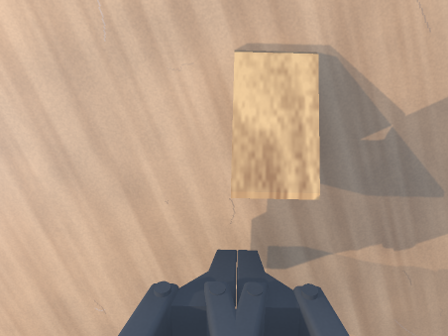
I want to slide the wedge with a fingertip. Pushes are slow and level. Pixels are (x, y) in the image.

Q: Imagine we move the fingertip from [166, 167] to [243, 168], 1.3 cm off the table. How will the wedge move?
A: It slides, and turns counterclockwise by about 25° (seen from above).

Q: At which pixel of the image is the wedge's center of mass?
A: [273, 133]

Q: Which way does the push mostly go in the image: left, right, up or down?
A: right
